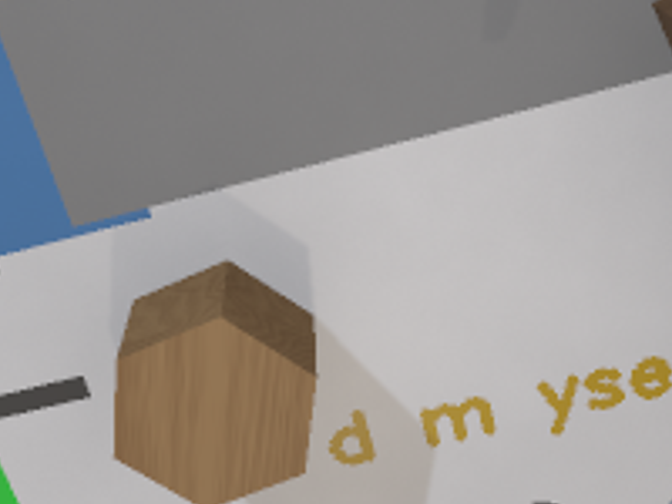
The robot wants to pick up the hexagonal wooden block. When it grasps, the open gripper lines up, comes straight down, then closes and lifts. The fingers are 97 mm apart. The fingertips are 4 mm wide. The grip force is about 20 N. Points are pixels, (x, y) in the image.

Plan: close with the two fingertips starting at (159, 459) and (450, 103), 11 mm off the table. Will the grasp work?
Yes
